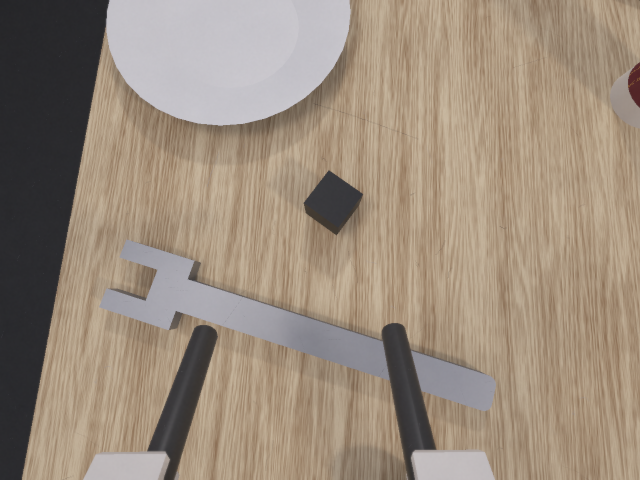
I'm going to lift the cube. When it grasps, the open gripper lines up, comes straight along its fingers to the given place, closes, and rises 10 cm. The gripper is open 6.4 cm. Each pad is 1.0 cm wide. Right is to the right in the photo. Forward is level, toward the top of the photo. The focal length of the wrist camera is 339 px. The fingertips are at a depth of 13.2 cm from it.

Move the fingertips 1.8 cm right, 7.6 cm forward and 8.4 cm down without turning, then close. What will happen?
It's held firmly, and lifts cleanly.
